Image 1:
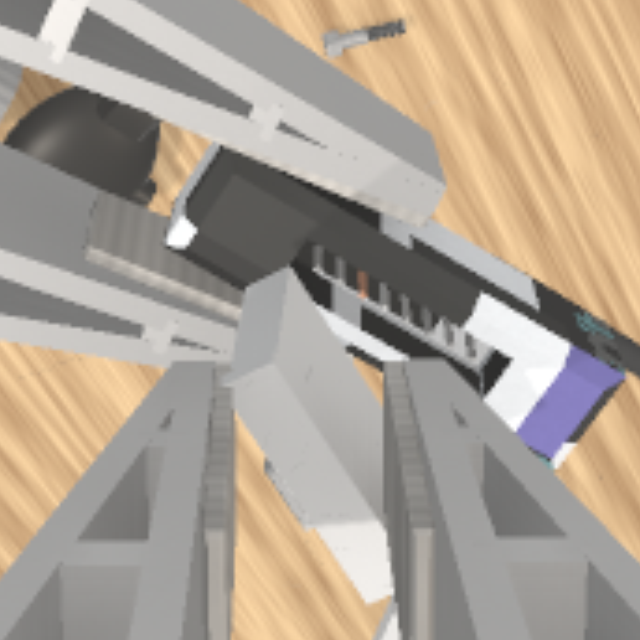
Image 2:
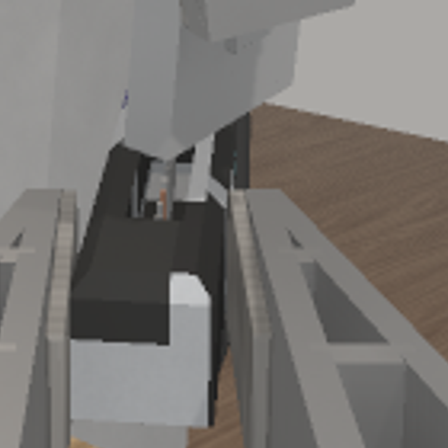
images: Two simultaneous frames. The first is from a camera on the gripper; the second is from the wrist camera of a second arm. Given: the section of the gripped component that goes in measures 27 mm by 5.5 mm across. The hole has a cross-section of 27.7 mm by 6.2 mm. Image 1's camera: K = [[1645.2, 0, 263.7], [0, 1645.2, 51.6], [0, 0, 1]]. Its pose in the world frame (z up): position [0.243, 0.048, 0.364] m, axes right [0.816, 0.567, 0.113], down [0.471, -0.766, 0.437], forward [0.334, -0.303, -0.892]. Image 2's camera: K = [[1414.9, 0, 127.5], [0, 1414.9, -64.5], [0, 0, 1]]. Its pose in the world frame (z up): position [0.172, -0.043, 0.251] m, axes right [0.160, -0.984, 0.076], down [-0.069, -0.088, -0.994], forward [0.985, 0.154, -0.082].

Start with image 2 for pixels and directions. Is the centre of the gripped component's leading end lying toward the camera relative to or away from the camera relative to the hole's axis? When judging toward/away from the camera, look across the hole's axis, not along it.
toward
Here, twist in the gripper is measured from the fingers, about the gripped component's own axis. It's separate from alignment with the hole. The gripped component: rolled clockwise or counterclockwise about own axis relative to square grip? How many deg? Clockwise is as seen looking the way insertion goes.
30.3 deg counterclockwise
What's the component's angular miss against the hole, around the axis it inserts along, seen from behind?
27.8 degrees clockwise
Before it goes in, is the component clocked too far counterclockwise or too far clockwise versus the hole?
clockwise
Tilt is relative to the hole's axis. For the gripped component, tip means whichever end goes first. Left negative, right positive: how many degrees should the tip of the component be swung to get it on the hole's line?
4.6°
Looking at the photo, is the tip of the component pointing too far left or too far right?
It's pointing too far left.
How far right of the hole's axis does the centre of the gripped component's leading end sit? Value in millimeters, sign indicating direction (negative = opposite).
5.3
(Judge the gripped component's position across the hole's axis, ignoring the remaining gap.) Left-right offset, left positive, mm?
-5.3 mm
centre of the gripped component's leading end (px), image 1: (331, 371)
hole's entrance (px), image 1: (396, 320)
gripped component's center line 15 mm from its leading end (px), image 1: (324, 450)
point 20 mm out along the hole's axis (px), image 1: (402, 407)
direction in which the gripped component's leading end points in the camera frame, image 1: [0.08, -0.35, 0.93]
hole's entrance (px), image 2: (166, 161)
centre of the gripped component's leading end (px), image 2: (213, 115)
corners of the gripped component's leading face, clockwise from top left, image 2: (123, 147), (251, 73), (292, 86), (167, 163)
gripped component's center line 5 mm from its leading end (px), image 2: (217, 73)
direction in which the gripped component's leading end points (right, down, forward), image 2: [-0.07, 0.95, 0.30]
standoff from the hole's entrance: 8.4 mm
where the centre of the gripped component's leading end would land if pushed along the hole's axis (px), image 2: (212, 184)
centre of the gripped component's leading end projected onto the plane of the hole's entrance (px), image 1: (331, 336)
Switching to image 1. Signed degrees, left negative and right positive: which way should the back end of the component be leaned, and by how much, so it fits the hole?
+2.4°
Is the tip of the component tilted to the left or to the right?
The tip is tilted to the right.
